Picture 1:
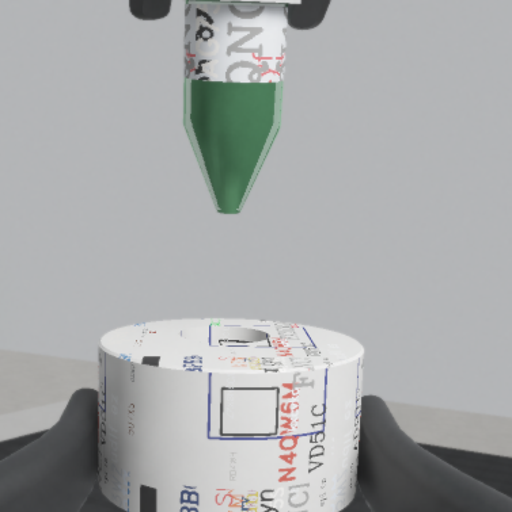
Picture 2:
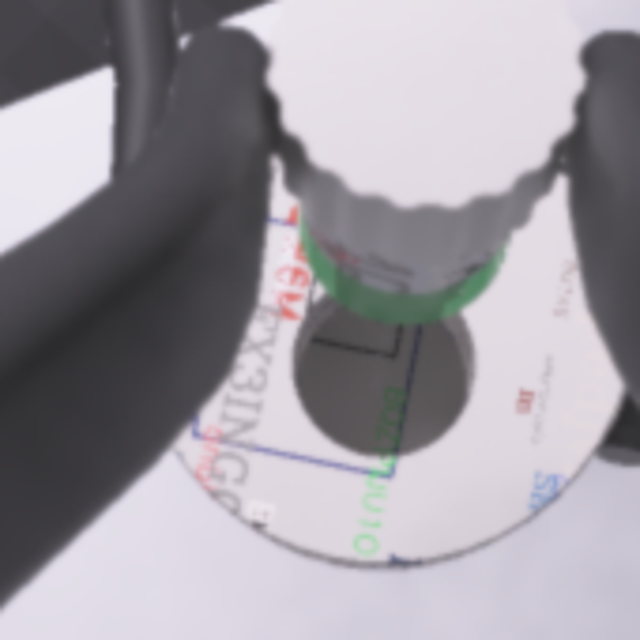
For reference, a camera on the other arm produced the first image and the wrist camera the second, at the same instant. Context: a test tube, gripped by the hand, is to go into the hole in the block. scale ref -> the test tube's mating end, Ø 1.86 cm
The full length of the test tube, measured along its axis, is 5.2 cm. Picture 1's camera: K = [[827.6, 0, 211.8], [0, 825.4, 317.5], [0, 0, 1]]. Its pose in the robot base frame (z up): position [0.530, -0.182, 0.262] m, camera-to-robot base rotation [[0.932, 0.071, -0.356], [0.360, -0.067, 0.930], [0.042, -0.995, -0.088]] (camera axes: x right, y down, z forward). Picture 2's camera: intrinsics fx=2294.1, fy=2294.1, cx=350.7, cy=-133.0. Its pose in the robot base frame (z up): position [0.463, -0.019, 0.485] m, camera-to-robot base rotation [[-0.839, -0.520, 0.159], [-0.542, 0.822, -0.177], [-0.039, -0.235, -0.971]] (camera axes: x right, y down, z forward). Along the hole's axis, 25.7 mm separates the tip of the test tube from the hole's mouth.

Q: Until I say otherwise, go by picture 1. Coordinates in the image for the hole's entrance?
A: (224, 334)
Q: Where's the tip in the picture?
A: (228, 211)
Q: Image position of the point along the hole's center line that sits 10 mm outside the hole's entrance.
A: (225, 287)
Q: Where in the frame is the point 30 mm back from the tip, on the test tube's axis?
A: (234, 52)
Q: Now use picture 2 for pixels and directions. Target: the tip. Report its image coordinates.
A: (396, 281)
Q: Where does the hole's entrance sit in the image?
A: (383, 362)
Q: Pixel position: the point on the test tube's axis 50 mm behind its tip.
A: (425, 67)
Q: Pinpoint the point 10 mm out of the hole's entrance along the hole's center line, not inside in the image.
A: (384, 352)
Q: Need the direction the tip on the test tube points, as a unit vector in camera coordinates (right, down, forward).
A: [-0.03, 0.48, 0.88]
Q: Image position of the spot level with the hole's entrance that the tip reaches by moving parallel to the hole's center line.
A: (392, 315)
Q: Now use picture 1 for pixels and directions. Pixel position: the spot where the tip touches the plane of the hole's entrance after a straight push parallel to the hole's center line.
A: (225, 339)
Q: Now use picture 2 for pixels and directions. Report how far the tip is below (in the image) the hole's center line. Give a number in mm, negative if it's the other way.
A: -4.9
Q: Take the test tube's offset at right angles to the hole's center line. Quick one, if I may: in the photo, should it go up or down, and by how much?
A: Down, 4.9 mm
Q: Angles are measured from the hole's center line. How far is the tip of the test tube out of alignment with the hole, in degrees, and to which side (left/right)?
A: 2 degrees, left
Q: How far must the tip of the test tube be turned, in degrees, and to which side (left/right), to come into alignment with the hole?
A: 2 degrees, right
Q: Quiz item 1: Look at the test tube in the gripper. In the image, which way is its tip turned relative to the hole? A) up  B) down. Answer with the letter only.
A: B
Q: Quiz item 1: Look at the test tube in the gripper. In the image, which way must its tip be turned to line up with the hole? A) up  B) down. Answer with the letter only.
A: A
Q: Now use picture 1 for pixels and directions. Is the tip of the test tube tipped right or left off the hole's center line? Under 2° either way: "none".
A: none
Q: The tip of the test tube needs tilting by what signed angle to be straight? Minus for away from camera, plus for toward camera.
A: +11°
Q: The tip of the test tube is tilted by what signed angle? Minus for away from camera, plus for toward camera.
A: -11°
